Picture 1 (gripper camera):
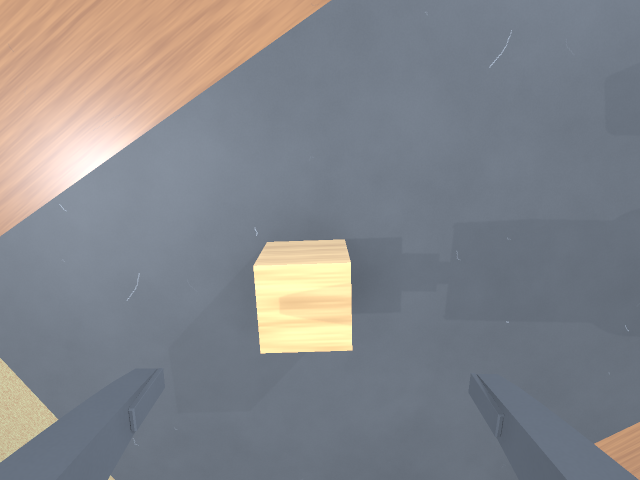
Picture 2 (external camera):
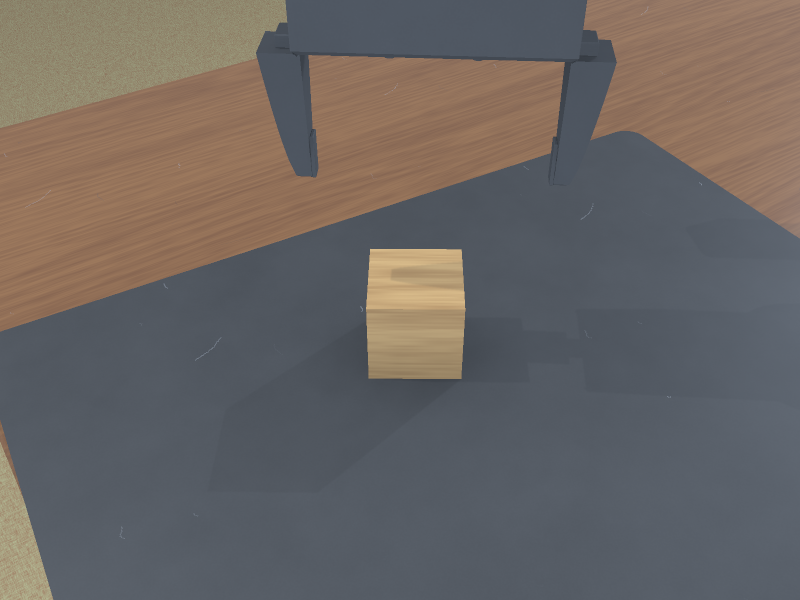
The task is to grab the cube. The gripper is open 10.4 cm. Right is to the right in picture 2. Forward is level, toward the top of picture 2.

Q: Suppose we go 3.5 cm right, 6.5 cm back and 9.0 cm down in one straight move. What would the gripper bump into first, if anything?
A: Nothing
